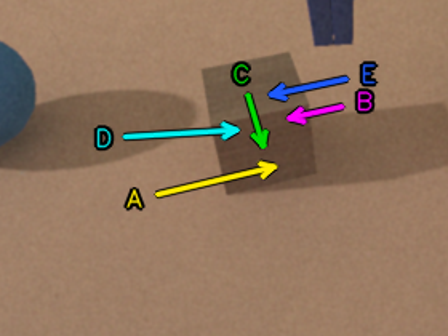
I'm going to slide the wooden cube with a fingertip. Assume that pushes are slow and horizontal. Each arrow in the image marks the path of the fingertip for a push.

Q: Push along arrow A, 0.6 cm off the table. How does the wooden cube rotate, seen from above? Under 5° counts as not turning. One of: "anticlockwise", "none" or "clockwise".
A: anticlockwise
